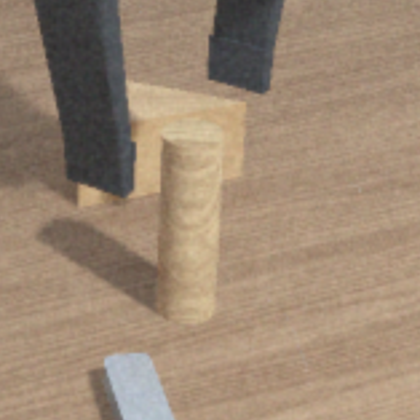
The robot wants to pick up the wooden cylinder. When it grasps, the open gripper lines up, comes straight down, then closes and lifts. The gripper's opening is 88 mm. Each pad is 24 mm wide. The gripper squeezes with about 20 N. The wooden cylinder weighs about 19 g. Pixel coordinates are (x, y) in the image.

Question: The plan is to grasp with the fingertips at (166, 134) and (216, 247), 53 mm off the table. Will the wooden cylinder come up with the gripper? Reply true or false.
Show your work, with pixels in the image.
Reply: Way in: clear.
The fingers overlap it by 23 mm from their tips.
Width at the pads: 22 mm
Once gripped, the pads press on it head-on.
Weight: about 19 g
Center of mass: (189, 223), 0 mm horizontally from the middle of where it's gripped
The pads can hold that.
Answer: true
